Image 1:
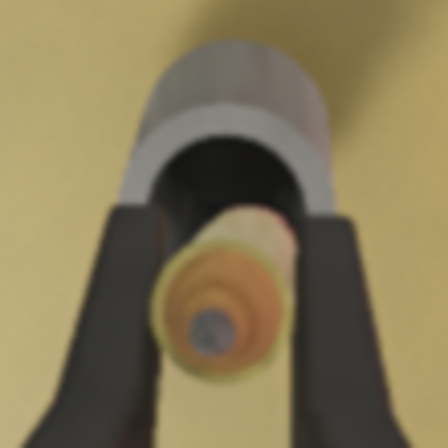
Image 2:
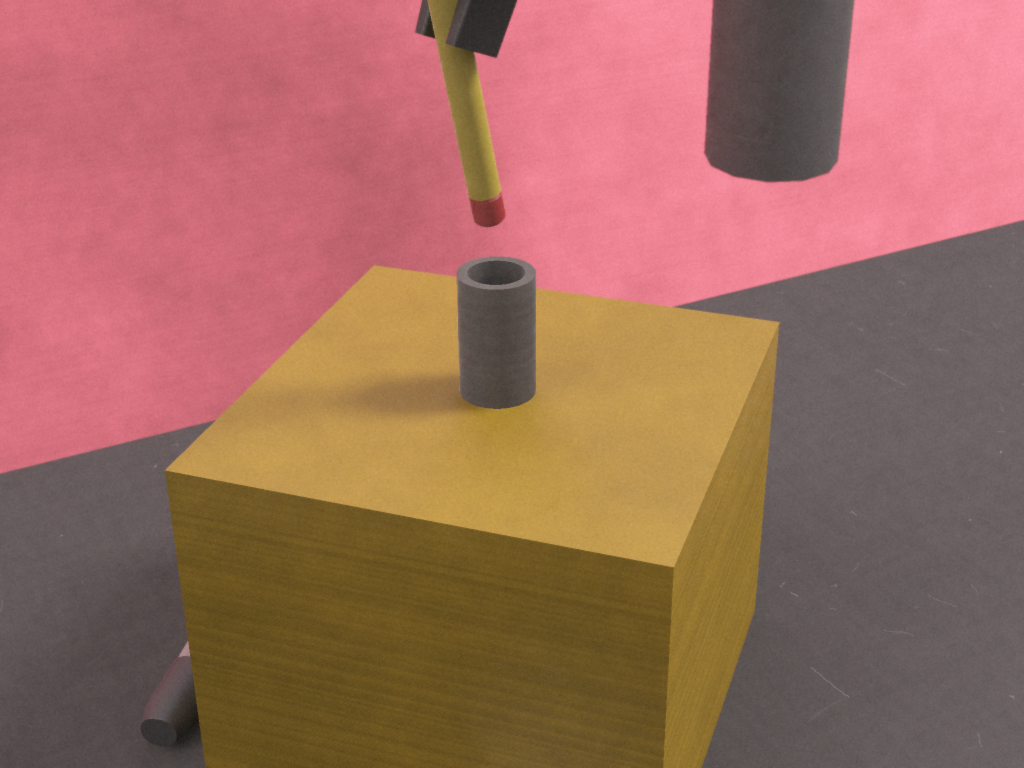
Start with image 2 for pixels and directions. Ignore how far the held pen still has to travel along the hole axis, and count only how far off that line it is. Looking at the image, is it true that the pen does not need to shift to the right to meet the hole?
No
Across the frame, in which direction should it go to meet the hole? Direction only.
right
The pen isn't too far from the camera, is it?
Yes, it is.
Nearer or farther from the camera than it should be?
farther
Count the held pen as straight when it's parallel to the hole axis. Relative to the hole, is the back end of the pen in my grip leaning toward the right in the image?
No
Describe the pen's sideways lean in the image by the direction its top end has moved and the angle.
Left, 9.1°
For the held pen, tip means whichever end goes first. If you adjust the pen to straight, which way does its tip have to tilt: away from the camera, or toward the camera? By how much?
Toward the camera, 8.2 degrees
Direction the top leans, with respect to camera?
Toward the camera.
